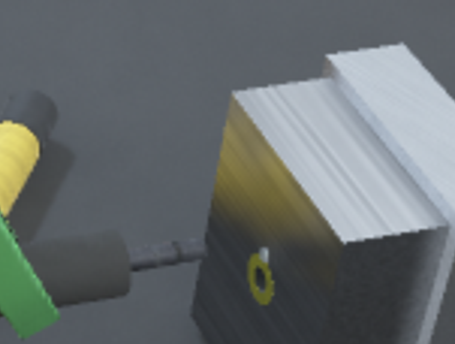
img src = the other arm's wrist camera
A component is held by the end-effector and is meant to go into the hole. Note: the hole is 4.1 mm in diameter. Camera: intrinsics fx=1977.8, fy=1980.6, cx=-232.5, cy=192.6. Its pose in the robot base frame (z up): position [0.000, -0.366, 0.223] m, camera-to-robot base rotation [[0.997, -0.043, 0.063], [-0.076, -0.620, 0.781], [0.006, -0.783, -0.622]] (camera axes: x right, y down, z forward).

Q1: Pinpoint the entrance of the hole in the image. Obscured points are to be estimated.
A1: (260, 279)
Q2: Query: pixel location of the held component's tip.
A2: (203, 248)
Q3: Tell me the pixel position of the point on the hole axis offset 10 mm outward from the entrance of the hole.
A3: (199, 289)
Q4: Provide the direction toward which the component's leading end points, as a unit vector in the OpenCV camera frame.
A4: [0.97, -0.15, 0.19]
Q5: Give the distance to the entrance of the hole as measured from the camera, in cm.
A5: 31.1 cm
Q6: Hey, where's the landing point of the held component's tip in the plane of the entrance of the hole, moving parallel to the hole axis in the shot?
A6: (243, 242)
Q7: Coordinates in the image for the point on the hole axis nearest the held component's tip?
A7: (219, 286)
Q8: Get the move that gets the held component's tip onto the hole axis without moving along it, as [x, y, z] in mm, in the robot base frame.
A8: [1.1, -6.6, -1.9]
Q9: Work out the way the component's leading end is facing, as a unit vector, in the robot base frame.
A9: [0.99, 0.17, 0.00]
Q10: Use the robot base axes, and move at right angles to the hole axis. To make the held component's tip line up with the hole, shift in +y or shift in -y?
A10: -y
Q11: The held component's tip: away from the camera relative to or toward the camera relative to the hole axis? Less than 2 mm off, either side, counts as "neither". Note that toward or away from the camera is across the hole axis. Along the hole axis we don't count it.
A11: Away
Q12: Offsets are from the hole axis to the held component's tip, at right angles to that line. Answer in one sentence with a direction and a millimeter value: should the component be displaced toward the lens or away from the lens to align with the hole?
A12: It should be displaced 3.5 mm toward the lens.
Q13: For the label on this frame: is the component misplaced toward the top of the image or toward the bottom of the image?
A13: Top
